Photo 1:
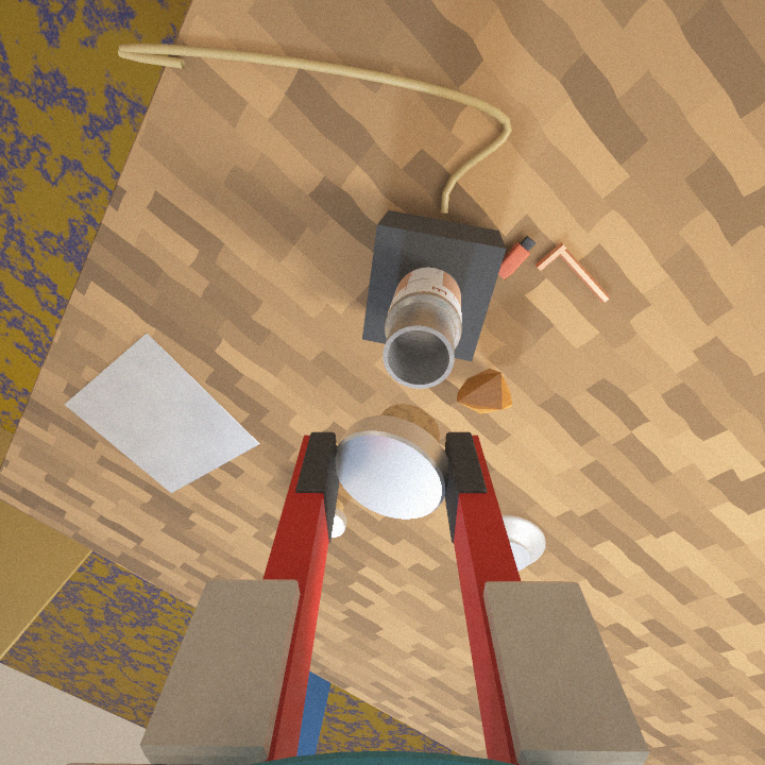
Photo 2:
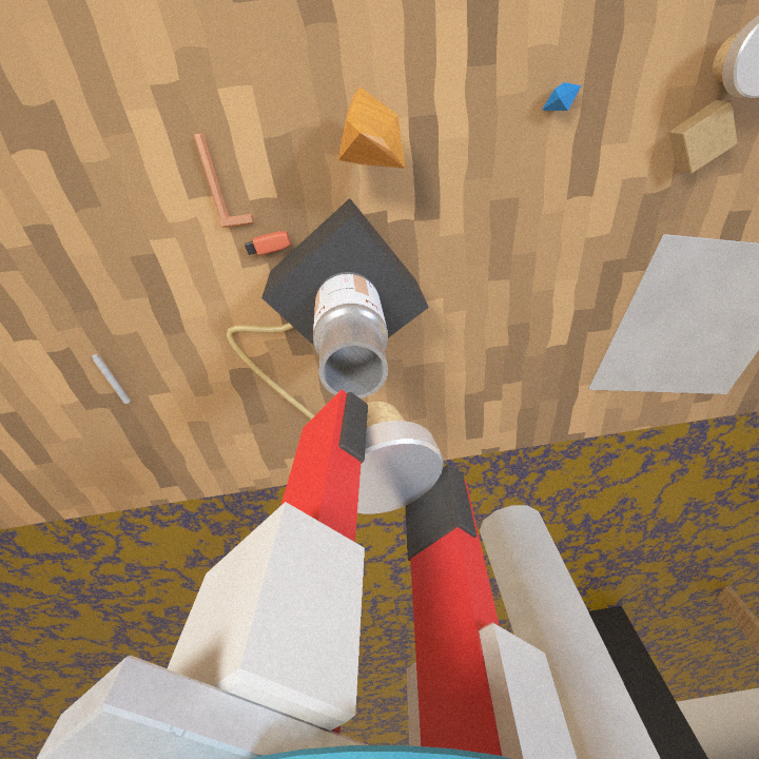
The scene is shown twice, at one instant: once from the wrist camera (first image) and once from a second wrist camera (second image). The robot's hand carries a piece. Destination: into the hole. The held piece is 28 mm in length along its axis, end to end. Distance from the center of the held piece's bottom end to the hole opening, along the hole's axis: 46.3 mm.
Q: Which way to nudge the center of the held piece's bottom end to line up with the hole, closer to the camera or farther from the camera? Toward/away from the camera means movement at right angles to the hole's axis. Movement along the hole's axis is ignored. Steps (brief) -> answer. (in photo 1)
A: Photo 1: leading end at (408, 429), hole at (418, 358)
Photo 2: leading end at (370, 424), hole at (353, 371)
Let g be the gap along the axis, d the offset away from photo 1's camera, and s the offset to the right in photo 1
s ≈ 0.9 mm
In photo 1 it looks 28.3 mm out along the axis: 0.48 g + 0.88 d = 28.3
In photo 2 it looks 21.6 mm out along the axis: 0.56 g - 0.53 d - 0.64 s = 21.6
Solving: g = 46.2 mm, d = 7.0 mm
So: closer

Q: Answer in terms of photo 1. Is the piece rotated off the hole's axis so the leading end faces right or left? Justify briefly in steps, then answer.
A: Leading end at (408, 429)
20 mm back along its center line: (393, 464)
If it were straight, that would be at (403, 464)
The difference has a component of 10.3 px left
At about 2.81 px/mm, that's 10.3 / 2.81 = 3.7 mm
Its rear end leans asin(3.7 / 20) = 11° that way, so its leading end points right
So: right

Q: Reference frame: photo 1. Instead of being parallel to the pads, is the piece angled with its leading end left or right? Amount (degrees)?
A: right, 19°

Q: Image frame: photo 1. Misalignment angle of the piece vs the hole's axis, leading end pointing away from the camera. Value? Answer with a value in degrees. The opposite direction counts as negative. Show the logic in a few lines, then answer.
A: If it were straight, the piece would be seen about 39° from end-on
It's seen about 43° from end-on
Its rear end leans 43 - 39 = 4° farther from the camera, so its leading end points closer to the camera
So: -4
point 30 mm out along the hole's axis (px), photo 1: (412, 392)
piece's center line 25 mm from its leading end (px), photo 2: (387, 475)
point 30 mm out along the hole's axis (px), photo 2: (357, 409)
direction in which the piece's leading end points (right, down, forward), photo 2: [-0.26, -0.63, 0.73]
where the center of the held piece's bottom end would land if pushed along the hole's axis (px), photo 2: (362, 362)
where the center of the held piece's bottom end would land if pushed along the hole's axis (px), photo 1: (418, 370)
